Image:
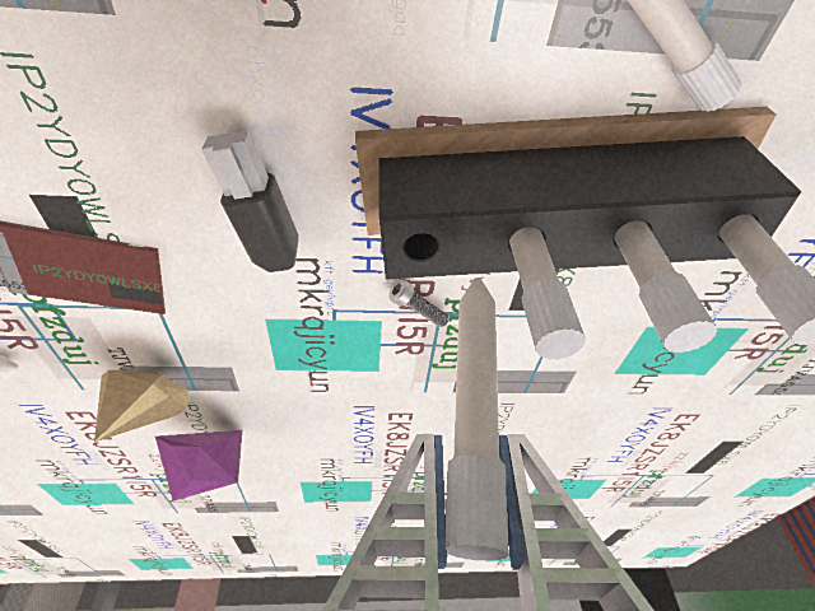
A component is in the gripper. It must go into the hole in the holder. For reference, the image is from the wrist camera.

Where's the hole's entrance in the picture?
(421, 248)
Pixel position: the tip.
(477, 280)
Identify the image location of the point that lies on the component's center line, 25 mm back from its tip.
(476, 369)
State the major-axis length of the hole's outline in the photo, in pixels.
35
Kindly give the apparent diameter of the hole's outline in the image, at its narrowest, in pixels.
26
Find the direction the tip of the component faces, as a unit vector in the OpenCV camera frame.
[0.10, -0.77, 0.63]
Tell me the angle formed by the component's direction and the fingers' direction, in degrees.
6
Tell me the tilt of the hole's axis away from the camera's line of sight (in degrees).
41
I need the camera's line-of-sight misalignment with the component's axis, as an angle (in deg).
48
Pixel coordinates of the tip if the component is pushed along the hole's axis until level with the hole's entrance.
(471, 248)
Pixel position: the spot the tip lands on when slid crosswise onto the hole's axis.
(424, 280)
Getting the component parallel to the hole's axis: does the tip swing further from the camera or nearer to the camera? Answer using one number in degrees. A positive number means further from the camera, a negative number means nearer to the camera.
2
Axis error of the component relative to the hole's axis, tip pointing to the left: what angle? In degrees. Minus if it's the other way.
-8
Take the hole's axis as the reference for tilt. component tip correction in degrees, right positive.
-8
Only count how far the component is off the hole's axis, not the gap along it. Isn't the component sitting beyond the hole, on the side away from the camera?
Yes
